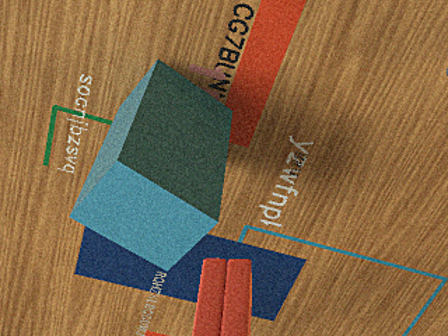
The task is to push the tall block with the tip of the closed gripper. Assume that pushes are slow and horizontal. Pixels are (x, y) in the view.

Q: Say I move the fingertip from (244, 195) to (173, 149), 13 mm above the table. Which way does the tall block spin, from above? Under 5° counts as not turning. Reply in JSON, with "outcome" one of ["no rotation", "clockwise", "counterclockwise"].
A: {"outcome": "clockwise"}
